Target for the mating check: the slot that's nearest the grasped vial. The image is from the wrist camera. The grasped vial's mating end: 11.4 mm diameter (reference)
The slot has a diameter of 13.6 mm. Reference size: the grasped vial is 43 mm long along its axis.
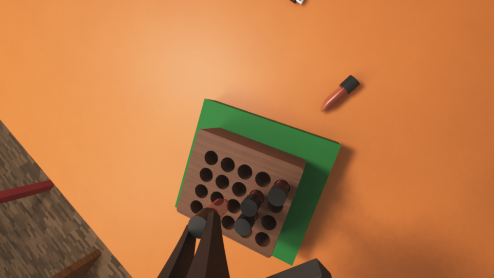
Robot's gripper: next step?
It's lined up and straight, so slide it straight in.
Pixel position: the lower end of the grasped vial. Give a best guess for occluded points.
(226, 201)
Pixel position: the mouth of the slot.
(239, 189)
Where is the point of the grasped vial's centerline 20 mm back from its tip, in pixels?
(215, 211)
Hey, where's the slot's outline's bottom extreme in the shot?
(239, 196)
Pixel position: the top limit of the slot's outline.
(239, 181)
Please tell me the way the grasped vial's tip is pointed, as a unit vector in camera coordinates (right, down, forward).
[0.29, -0.09, 0.95]
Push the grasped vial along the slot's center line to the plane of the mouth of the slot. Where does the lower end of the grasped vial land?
(238, 189)
